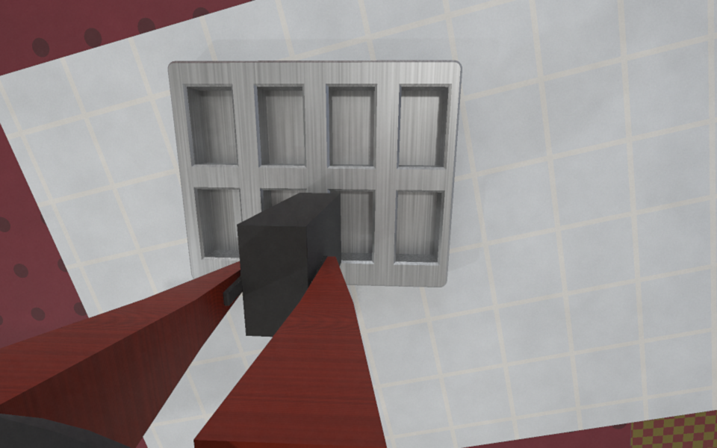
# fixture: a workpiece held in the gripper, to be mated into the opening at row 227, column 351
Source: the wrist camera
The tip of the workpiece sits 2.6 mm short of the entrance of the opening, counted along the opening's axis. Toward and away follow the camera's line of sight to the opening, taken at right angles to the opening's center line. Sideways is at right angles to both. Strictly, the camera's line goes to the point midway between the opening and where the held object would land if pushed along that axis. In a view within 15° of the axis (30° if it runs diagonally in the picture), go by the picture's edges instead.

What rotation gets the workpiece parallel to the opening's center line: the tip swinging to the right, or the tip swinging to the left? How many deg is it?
Left, 2 deg
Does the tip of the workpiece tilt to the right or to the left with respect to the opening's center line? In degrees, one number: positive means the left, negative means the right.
-2
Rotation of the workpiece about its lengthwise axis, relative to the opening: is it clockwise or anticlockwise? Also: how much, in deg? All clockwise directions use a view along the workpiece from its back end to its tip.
Anticlockwise, 1 deg
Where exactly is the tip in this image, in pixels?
(320, 227)
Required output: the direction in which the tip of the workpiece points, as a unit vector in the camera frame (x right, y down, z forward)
[0.08, -0.21, 0.97]
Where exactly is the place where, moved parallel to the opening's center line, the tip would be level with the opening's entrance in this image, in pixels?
(321, 226)
